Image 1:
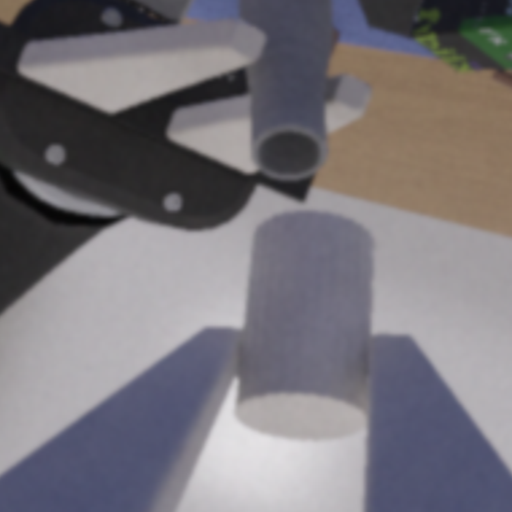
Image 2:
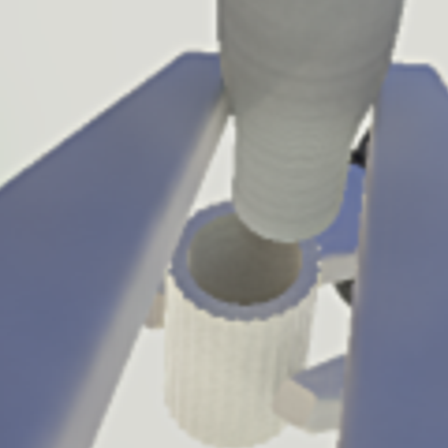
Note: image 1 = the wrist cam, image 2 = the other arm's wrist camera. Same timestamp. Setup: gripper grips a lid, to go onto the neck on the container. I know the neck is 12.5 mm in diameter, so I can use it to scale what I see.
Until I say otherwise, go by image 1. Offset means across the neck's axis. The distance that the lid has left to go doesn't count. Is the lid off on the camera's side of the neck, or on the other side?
the other side
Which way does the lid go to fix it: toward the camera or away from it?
Toward the camera, 2.4 mm.
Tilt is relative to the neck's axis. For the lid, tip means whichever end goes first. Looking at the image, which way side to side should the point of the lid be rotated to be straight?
Left
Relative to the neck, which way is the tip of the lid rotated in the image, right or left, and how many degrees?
Right, 5.8 degrees
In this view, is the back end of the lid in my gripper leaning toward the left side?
Yes
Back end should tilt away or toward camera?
toward
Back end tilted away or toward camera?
away
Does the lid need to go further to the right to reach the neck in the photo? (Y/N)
N
